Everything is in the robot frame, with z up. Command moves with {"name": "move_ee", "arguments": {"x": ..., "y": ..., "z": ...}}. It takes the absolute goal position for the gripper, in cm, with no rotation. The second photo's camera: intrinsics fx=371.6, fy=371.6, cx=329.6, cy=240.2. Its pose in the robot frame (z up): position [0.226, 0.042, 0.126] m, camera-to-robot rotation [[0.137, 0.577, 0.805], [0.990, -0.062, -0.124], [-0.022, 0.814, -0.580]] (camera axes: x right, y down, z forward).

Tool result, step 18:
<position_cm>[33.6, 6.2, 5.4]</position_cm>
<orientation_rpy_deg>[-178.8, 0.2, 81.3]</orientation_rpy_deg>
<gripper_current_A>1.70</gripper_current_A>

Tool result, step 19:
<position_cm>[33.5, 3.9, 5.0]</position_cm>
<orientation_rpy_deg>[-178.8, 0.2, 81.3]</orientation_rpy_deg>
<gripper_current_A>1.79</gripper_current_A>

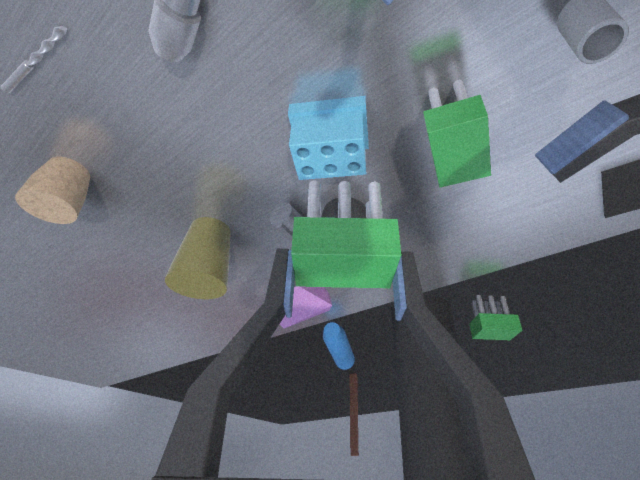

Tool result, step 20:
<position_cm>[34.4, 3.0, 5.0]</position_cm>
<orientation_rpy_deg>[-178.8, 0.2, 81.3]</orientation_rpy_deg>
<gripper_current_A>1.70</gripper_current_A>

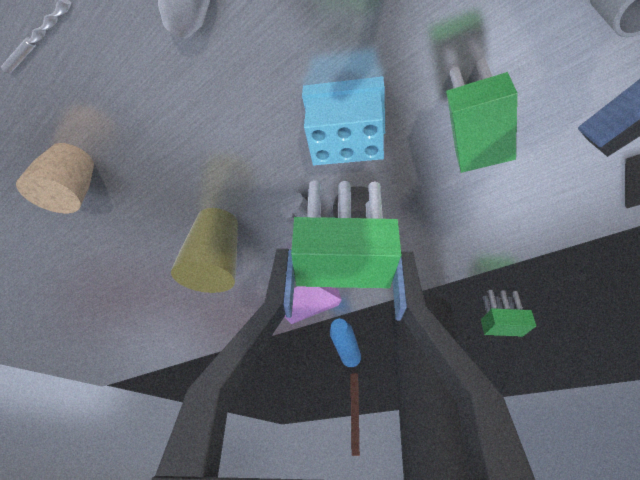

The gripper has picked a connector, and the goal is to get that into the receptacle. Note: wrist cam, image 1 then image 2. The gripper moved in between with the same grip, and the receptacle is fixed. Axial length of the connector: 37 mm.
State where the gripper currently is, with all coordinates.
[34.4, 3.0, 5.0]
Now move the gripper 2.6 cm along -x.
{"name": "move_ee", "arguments": {"x": 31.8, "y": 3.0, "z": 5.0}}
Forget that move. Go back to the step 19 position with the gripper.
{"name": "move_ee", "arguments": {"x": 33.5, "y": 3.9, "z": 5.0}}
